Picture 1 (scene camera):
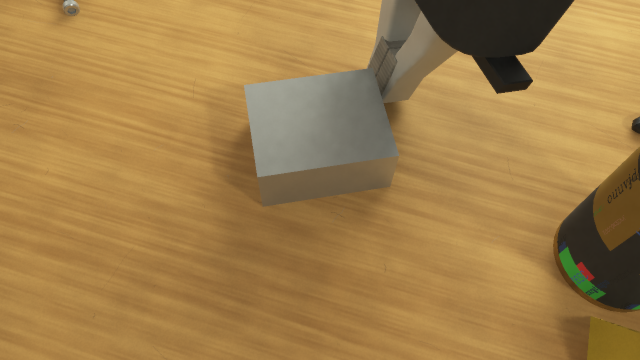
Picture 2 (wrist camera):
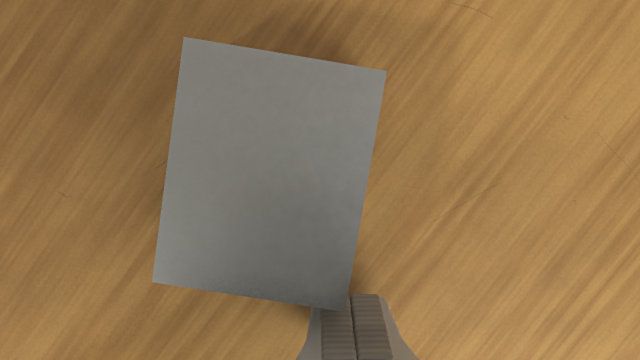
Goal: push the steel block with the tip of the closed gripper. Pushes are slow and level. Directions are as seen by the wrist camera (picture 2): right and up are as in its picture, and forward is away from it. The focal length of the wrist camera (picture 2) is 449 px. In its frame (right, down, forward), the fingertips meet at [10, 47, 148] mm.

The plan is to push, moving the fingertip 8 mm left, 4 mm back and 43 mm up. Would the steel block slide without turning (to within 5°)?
No
